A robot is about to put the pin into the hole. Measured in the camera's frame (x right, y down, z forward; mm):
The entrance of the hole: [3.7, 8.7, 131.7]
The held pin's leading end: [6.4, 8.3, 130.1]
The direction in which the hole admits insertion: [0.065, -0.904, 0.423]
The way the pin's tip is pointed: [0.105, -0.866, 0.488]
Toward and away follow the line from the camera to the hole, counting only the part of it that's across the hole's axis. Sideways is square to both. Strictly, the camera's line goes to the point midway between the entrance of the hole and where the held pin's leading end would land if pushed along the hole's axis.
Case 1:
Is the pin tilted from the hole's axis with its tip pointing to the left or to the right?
Right
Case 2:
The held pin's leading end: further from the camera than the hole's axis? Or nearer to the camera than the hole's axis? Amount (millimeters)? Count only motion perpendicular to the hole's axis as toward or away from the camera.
Nearer, 1.5 mm
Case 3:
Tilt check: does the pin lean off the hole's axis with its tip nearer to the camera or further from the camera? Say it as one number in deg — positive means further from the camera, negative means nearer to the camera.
+4
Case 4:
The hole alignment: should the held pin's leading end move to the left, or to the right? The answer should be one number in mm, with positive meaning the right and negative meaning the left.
-2.7
